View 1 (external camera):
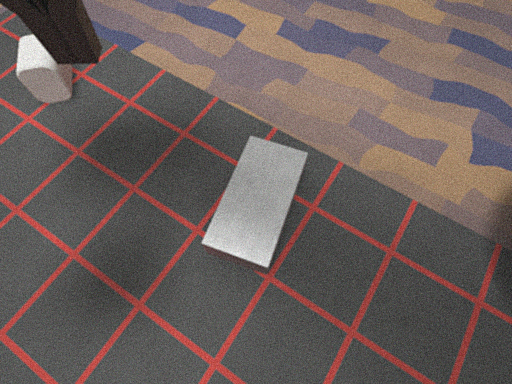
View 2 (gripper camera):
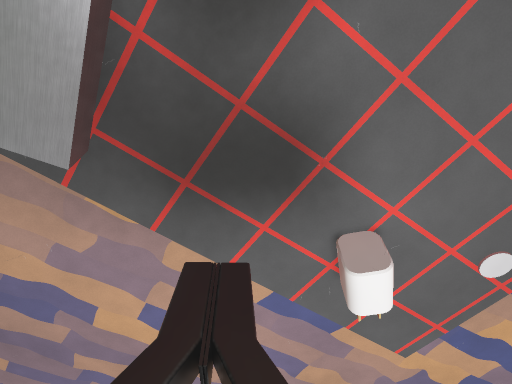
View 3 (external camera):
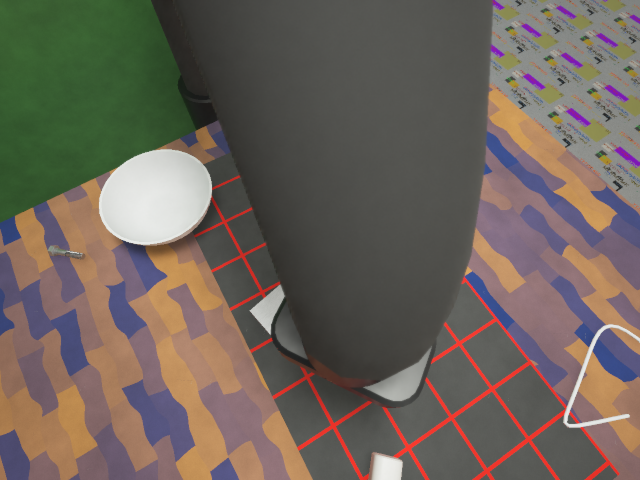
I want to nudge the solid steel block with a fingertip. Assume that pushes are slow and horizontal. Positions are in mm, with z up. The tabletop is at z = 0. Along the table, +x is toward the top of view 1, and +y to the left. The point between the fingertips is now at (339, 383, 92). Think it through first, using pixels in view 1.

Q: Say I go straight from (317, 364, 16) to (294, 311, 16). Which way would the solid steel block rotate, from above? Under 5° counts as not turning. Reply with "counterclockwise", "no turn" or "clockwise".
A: Center of mass: (258, 202)
Path: (159, 174) to (239, 206)
Looking along the push, its line passes 10 mm right of the center of mass.
Pushing on the right turns it counterclockwise.
Answer: counterclockwise
